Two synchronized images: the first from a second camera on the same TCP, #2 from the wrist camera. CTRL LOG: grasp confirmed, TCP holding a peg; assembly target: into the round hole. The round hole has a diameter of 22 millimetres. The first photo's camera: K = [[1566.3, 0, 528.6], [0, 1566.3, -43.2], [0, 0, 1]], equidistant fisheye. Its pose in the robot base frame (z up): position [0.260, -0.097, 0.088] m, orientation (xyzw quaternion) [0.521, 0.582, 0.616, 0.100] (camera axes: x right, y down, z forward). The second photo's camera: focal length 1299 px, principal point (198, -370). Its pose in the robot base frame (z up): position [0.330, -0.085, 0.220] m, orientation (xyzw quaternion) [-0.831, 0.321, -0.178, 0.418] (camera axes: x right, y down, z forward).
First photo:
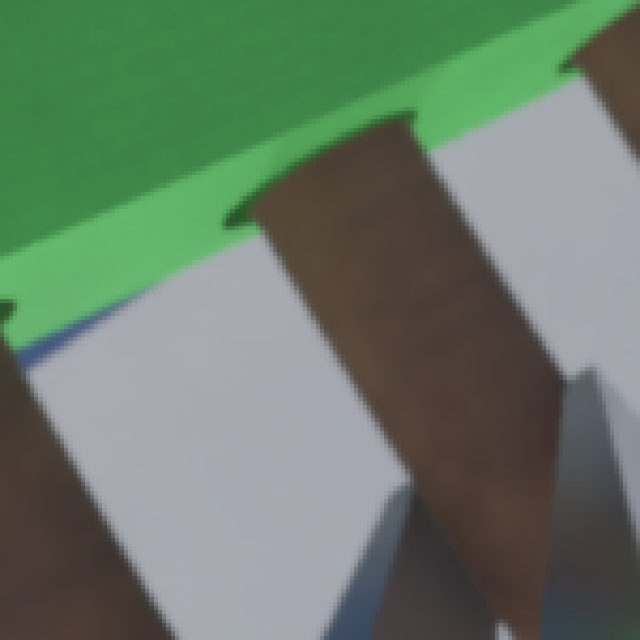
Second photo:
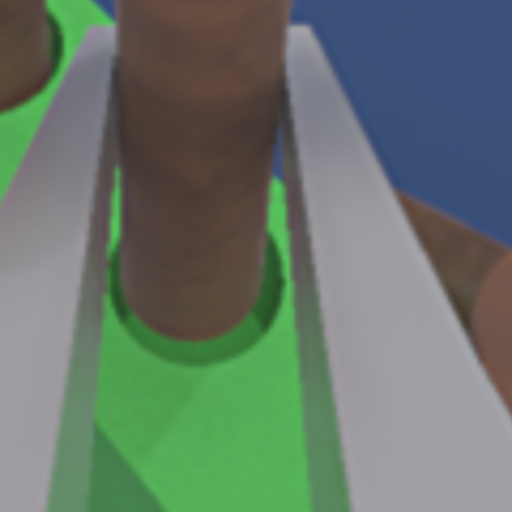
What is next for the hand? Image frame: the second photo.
It's lined up and straight, so push it straight in.
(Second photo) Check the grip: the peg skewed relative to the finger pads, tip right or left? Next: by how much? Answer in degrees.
2° left
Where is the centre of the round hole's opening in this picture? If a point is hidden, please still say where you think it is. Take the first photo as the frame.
(320, 170)
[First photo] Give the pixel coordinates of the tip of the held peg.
(329, 168)
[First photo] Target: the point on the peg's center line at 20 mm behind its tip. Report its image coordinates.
(437, 347)
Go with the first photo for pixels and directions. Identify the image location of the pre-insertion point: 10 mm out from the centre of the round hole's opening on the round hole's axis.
(374, 260)
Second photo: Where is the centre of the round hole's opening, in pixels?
(196, 274)
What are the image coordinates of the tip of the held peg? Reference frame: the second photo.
(191, 269)
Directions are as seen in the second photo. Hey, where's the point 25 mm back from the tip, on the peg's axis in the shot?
(196, 153)
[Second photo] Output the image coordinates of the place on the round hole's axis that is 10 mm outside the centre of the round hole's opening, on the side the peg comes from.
(198, 230)
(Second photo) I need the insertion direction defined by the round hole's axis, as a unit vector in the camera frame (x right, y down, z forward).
[-0.03, 0.81, 0.59]
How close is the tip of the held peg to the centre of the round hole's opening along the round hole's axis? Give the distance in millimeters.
0 mm
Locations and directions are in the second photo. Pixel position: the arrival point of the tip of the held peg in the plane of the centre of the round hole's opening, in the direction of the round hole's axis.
(191, 269)
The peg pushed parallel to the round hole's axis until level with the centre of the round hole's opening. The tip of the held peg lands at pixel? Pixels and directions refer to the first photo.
(328, 166)
